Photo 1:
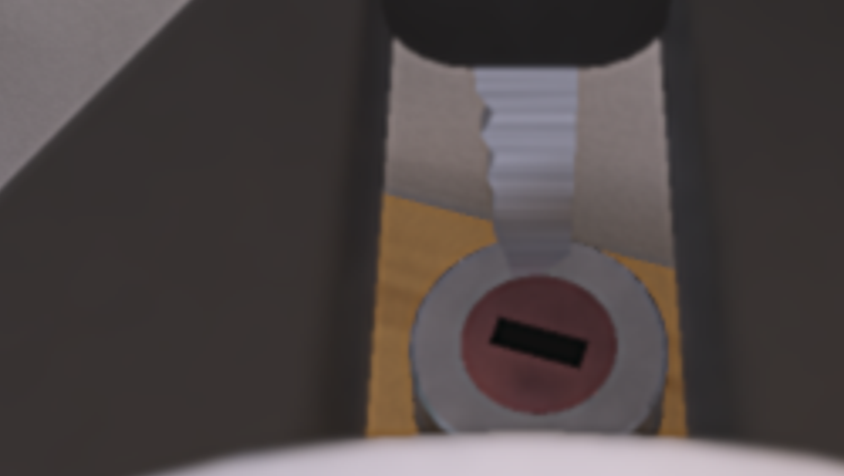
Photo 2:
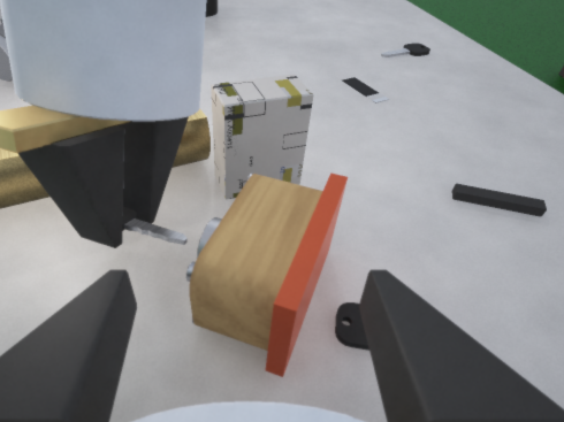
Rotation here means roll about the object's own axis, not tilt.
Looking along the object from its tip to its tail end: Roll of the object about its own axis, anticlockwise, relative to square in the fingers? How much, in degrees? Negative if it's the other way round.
0

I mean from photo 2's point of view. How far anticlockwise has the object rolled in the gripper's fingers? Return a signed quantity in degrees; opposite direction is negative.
0

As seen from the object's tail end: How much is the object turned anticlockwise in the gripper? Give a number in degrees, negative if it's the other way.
0

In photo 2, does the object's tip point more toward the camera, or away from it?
Toward
